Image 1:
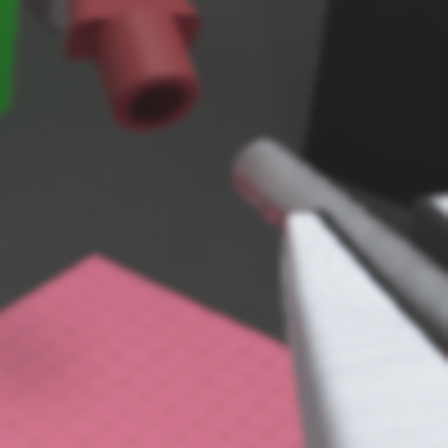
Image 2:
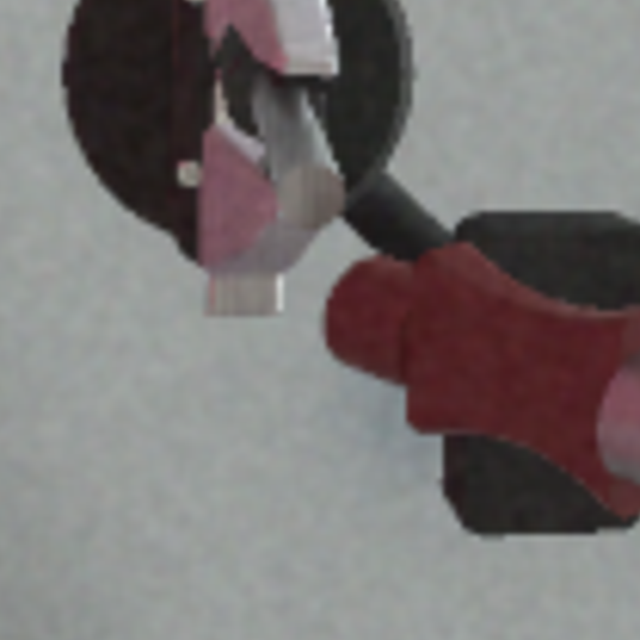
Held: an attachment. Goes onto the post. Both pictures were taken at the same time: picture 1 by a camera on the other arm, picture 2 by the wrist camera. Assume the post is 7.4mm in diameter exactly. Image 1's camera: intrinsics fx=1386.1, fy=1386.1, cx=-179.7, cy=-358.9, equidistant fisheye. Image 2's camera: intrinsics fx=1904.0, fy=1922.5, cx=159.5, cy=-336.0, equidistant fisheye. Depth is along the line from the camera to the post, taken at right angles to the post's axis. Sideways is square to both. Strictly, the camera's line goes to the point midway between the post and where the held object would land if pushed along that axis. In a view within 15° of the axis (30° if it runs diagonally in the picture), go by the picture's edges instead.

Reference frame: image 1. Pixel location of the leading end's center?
(156, 104)
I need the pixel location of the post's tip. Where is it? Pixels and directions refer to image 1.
(259, 169)
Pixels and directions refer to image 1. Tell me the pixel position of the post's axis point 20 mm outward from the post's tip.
(198, 118)
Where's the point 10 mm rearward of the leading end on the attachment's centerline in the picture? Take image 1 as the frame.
(137, 47)
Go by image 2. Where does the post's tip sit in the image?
(312, 196)
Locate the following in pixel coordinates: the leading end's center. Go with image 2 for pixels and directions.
(367, 311)
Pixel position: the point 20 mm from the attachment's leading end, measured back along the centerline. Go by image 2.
(498, 359)
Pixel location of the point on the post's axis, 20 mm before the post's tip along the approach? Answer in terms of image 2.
(329, 244)
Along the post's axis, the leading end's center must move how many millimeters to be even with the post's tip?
14 mm
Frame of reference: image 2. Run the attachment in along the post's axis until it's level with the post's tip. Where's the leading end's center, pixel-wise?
(353, 274)
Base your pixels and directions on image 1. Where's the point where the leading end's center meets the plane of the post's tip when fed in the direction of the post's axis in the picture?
(197, 140)
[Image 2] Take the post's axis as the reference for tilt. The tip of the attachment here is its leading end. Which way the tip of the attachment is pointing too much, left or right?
It points too much to the left.
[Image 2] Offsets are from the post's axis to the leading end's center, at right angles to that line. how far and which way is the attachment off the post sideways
1 mm right
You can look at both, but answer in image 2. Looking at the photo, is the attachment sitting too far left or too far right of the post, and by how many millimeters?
Too far right, 1 mm
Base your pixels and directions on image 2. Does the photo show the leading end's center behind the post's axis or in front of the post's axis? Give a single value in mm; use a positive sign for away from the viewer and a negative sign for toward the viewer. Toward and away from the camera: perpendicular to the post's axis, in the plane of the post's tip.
10
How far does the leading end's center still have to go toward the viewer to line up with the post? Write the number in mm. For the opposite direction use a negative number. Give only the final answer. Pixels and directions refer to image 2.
10
